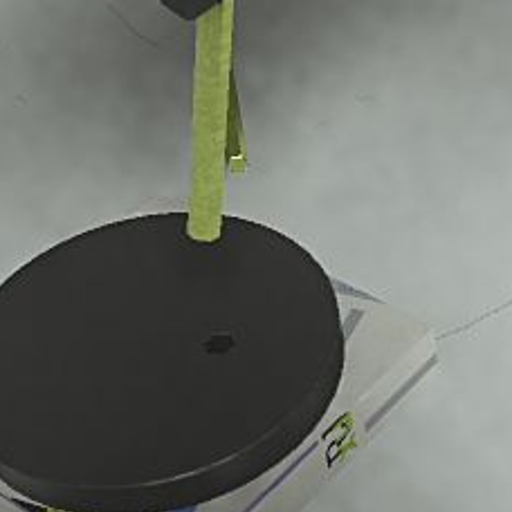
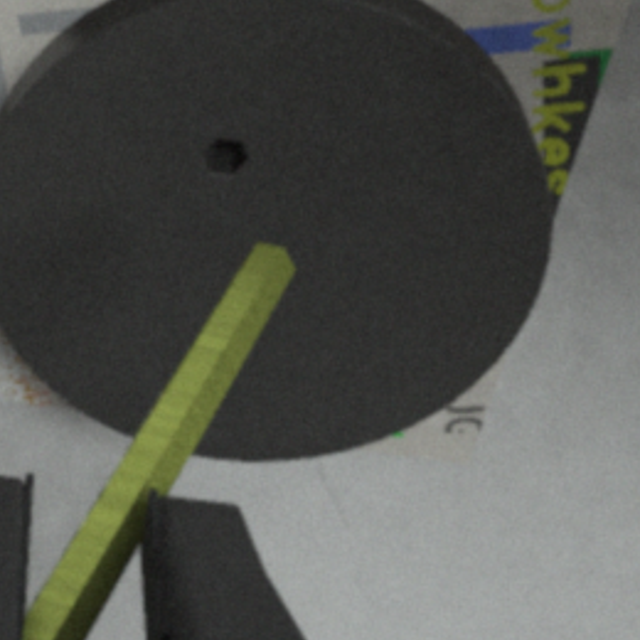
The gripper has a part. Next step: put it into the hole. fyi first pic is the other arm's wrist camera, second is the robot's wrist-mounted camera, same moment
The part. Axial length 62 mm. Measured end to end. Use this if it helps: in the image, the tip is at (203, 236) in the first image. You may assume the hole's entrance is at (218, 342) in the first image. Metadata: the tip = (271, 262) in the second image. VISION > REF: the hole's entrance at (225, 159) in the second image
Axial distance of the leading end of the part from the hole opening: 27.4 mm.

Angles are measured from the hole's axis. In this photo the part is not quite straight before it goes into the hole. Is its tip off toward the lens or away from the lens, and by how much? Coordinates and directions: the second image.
Away from the lens, 4.8°
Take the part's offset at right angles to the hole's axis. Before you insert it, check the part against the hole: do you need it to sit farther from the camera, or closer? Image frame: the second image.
Farther
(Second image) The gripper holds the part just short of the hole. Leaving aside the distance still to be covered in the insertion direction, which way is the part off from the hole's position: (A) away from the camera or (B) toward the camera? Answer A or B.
B
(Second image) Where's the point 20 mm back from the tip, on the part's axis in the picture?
(193, 392)
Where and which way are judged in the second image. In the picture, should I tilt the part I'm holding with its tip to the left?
Yes
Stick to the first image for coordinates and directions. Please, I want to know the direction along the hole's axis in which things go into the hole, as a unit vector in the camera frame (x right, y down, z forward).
[0.08, 0.66, 0.75]
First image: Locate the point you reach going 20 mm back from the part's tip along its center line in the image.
(210, 101)
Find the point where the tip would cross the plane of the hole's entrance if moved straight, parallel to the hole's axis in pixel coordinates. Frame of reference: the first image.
(239, 368)
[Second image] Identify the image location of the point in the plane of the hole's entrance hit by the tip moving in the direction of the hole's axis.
(259, 106)
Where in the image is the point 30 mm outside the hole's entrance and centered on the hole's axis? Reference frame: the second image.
(231, 337)
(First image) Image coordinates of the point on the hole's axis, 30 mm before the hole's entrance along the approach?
(177, 196)
